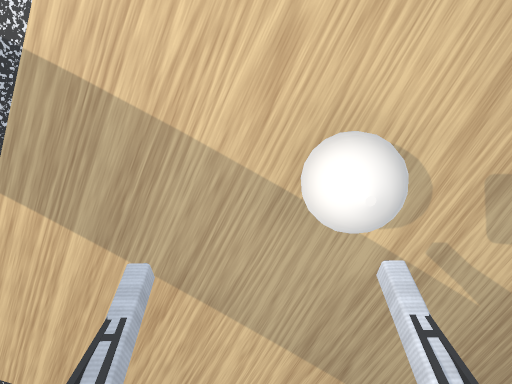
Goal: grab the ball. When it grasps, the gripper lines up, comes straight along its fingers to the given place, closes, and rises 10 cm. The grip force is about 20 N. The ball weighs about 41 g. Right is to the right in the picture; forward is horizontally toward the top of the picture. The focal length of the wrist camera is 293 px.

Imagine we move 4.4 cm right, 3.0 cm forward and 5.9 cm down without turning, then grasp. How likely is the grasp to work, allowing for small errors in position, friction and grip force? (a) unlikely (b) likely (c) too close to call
b

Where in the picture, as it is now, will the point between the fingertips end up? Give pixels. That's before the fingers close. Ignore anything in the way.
(341, 160)

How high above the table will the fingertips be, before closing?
0.8 cm

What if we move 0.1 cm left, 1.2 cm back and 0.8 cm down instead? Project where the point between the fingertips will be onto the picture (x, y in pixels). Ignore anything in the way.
(263, 282)

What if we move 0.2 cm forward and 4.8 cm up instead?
(272, 379)

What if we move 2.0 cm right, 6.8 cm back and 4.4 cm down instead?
(294, 321)

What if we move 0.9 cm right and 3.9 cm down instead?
(280, 225)

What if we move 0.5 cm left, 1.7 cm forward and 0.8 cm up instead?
(252, 241)

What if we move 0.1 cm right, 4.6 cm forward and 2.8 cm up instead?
(277, 177)

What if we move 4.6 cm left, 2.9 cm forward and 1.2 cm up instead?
(125, 213)

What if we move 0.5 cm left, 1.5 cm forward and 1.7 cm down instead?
(252, 216)
